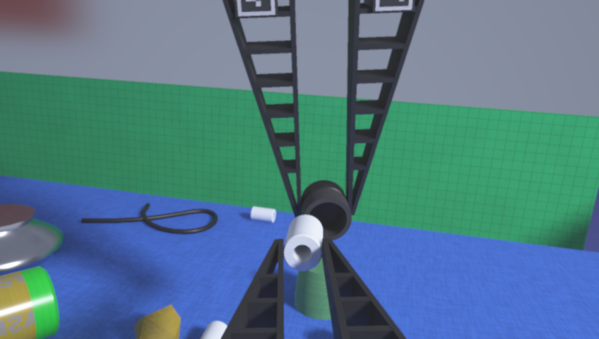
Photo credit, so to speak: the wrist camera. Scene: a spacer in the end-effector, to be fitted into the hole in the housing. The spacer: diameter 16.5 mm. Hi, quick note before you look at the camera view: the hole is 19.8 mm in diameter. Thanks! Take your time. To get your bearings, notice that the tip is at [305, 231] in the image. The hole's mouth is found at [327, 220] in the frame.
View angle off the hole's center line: 29.1°
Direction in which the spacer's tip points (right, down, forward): [0.07, -0.21, 0.98]
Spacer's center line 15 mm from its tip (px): [304, 242]
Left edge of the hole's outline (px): [307, 223]

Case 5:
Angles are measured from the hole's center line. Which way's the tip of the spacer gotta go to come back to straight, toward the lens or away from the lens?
Toward

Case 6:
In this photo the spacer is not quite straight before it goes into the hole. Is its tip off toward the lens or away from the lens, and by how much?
Away from the lens, 10.6°

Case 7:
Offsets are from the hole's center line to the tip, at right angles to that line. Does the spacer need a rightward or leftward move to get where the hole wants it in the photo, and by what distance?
Rightward, 11.3 mm

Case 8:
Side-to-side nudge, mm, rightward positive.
11.3 mm
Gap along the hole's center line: 9.3 mm
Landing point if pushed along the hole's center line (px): [304, 221]
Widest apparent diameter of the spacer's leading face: 34 px
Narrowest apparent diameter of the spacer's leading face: 32 px

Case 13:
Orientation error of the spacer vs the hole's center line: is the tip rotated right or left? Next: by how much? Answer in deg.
4.6° right

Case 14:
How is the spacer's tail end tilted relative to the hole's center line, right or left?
Left
